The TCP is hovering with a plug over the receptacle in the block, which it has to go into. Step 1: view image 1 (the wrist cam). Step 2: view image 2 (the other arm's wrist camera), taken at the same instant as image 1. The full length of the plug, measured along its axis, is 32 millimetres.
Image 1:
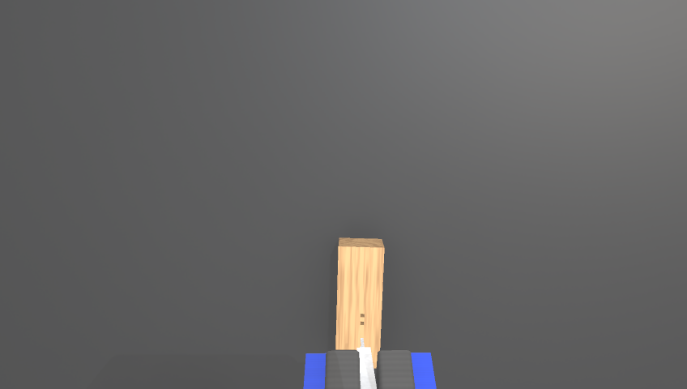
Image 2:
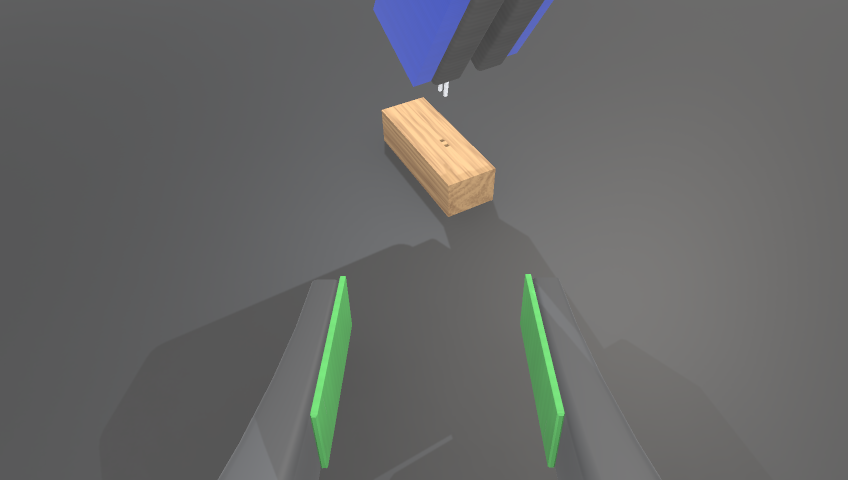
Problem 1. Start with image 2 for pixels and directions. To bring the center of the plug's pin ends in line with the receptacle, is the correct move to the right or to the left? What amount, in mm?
right, 0.5 mm

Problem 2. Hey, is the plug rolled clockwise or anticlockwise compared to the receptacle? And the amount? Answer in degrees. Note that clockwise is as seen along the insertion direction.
anticlockwise, 2°

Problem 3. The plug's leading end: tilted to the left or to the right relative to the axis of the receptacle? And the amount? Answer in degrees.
left, 4°

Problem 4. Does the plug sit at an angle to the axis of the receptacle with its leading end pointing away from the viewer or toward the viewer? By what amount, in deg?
away, 3°

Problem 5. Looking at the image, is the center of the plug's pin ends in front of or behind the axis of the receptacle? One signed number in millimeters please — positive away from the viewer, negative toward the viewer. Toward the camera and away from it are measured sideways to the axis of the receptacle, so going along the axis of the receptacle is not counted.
-0.2
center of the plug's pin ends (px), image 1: (361, 343)
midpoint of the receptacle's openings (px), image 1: (362, 319)
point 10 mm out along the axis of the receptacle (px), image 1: (363, 334)
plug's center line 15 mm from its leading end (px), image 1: (366, 377)
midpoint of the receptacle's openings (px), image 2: (444, 142)
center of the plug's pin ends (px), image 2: (442, 93)
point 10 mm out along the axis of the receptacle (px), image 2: (444, 111)
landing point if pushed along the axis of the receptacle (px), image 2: (442, 143)
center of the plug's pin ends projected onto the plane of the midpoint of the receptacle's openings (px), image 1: (360, 319)

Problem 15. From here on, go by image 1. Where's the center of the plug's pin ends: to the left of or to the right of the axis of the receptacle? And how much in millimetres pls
left, 0.6 mm
